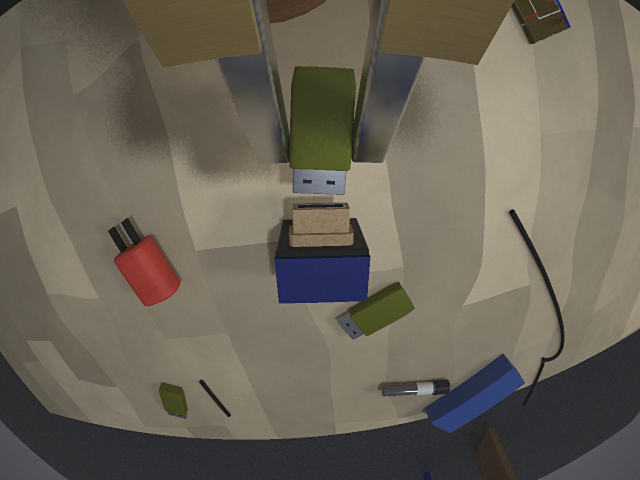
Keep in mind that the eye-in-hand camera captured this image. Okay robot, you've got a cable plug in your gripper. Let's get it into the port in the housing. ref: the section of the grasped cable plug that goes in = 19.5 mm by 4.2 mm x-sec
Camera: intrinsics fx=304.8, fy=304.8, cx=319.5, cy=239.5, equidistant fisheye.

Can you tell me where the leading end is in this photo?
[318, 192]
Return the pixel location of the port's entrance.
[320, 206]
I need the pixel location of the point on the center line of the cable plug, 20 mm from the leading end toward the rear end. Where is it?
[321, 140]
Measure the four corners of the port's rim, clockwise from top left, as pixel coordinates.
[298, 205], [342, 204], [343, 207], [297, 208]
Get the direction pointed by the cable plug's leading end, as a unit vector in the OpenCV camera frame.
[-0.04, 0.90, 0.44]
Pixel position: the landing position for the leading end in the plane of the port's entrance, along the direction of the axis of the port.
[319, 218]
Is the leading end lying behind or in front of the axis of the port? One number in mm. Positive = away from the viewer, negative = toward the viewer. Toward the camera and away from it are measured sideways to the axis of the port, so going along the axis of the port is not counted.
-15.1
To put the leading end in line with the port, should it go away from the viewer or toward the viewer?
Away
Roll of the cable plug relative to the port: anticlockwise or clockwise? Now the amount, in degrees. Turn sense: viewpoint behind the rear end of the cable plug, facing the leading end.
2° clockwise
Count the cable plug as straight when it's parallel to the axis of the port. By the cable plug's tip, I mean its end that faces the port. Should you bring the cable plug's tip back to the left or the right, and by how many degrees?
The right, 3°
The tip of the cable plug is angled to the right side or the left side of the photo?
It is angled to the left side.
